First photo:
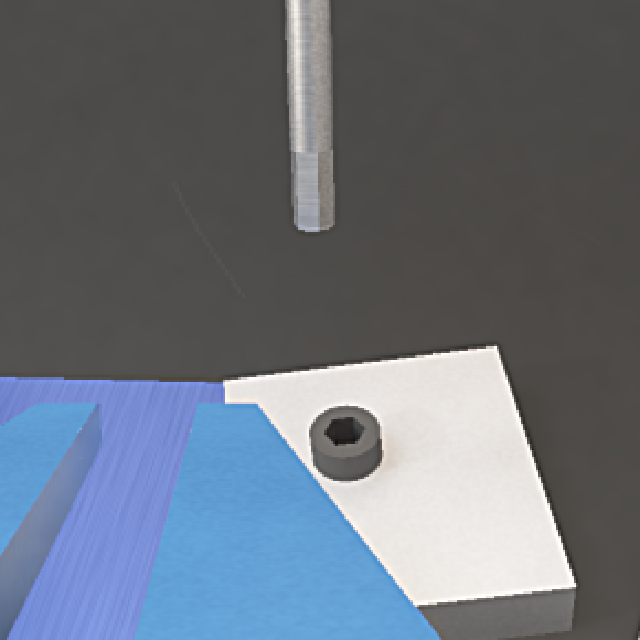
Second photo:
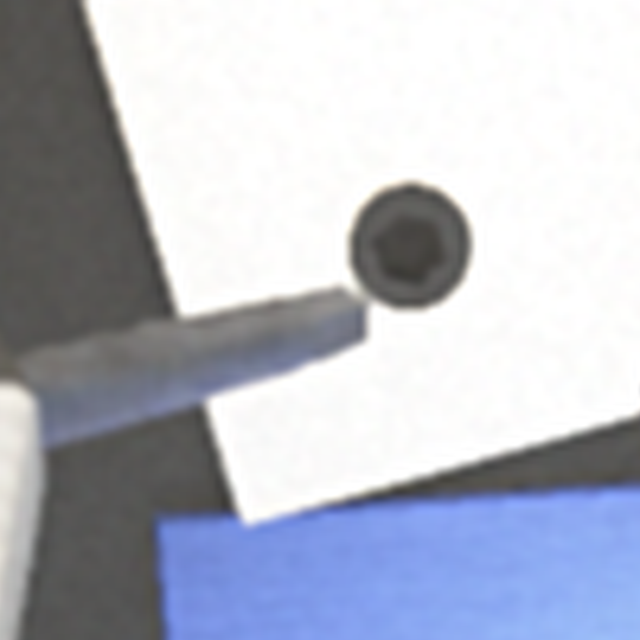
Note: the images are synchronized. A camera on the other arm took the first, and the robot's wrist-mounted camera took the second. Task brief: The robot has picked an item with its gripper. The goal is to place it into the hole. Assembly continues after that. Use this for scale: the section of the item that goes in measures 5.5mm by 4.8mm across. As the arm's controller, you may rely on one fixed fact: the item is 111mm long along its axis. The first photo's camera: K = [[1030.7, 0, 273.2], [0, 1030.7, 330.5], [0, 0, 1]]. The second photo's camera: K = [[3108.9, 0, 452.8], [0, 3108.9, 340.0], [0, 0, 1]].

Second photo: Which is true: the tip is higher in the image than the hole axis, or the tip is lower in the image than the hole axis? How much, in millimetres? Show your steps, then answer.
Tip at (341, 319), hole at (409, 249)
Gap along the axis ≈ 33.9 mm
Pushed straight in, it lands at (361, 276)
Its miss has a component of 26.4 px down in the image
Scale that way ≈ 12.42 px/mm
Offset = 26.4 / 12.42 = 2.1 mm
Answer: 2.1 mm lower
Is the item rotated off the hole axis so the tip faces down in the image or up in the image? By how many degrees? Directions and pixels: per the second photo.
0°
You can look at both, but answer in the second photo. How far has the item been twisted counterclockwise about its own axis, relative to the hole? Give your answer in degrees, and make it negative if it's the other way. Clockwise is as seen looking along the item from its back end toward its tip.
-19
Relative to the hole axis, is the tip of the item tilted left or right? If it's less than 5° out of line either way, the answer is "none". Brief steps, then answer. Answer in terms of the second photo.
Tip at (341, 319)
30 mm back along its center line: (143, 371)
If it were straight, that would be at (317, 371)
The difference has a component of 177.3 px left
At about 16.6 px/mm, that's 177.3 / 16.6 = 10.7 mm
Its back end leans asin(10.7 / 30) = 21° that way, so its tip points right
Answer: right
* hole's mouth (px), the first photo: (344, 430)
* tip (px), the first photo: (313, 226)
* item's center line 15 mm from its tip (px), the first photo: (310, 108)
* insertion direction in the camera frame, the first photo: [0.12, 0.75, 0.65]
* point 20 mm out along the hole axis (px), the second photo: (402, 271)
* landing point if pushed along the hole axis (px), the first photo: (335, 411)
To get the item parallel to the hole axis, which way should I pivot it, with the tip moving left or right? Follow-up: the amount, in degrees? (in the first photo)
5° right
